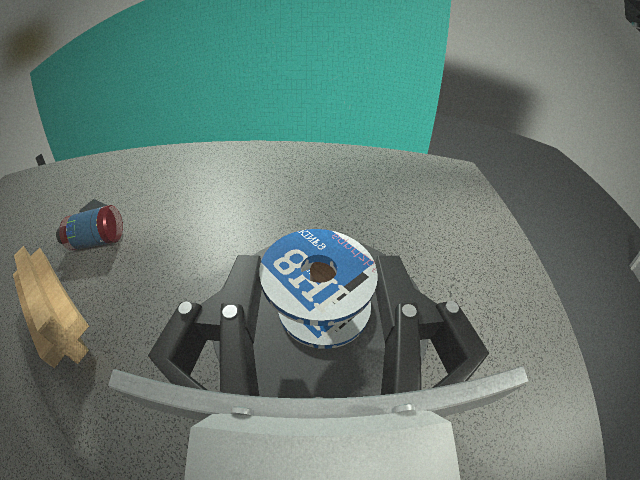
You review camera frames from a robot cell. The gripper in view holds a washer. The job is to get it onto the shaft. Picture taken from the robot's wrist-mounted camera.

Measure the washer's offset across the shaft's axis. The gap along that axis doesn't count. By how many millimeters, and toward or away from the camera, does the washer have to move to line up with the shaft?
5 mm away from the camera.
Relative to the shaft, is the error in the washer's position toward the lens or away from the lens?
Toward the lens
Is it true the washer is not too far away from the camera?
Yes
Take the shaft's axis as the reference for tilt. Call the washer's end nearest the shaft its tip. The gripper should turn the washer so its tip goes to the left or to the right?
So the tip goes to the right.
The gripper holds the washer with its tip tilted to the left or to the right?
The tip is tilted to the left.
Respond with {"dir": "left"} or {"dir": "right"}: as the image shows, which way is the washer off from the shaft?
{"dir": "left"}
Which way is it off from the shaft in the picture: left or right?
Left
